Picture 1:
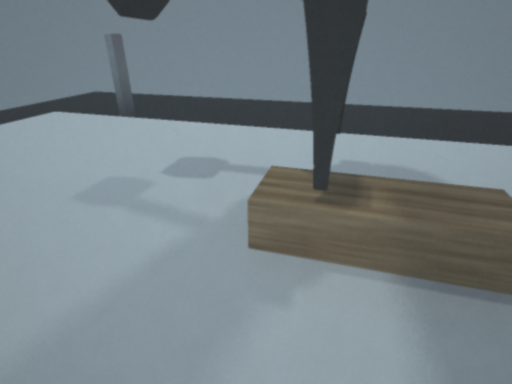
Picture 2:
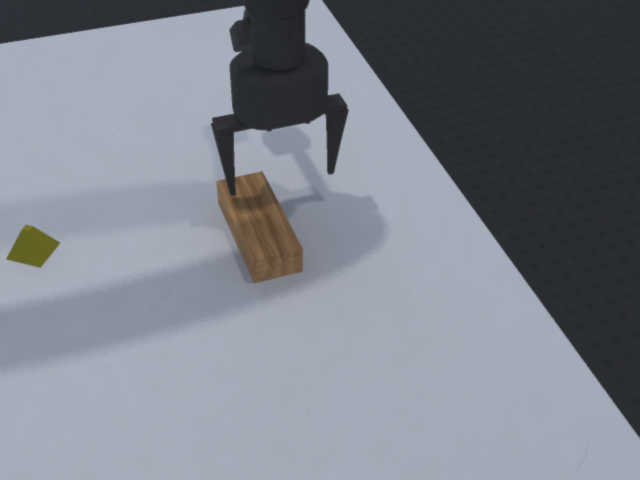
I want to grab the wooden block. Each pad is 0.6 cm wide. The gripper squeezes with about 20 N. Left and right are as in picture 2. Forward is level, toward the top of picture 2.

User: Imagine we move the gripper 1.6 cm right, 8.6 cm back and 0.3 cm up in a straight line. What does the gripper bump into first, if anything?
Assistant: Nothing
